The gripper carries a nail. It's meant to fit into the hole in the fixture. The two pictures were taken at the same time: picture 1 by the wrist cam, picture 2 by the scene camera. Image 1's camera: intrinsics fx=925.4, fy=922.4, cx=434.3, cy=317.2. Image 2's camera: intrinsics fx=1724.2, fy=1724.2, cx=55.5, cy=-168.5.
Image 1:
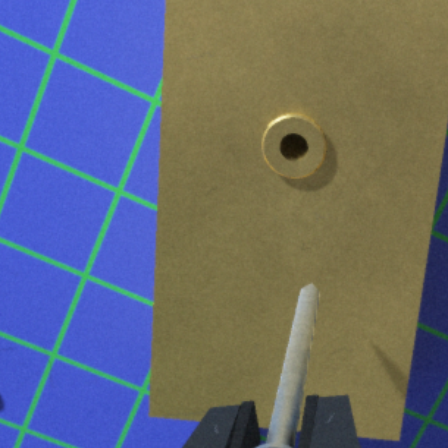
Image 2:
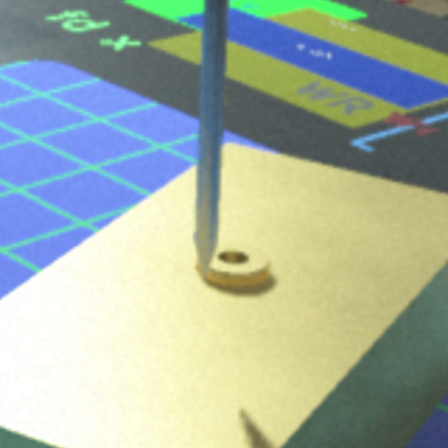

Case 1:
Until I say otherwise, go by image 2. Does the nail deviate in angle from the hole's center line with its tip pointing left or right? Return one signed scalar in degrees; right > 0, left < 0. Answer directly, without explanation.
1
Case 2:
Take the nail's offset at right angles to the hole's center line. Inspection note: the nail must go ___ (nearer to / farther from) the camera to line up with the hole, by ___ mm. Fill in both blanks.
Farther from, 23.8 mm
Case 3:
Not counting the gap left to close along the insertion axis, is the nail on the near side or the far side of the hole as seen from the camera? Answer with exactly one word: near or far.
near
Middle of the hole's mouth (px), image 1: (293, 147)
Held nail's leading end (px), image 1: (311, 284)
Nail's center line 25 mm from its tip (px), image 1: (301, 337)
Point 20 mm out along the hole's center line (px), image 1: (284, 172)
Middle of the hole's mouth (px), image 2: (233, 257)
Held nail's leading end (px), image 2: (204, 276)
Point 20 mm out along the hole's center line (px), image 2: (240, 138)
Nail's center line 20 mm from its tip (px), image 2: (210, 145)
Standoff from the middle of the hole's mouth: 7.6 mm
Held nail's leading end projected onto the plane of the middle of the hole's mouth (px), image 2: (201, 325)
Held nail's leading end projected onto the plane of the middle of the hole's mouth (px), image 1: (314, 271)
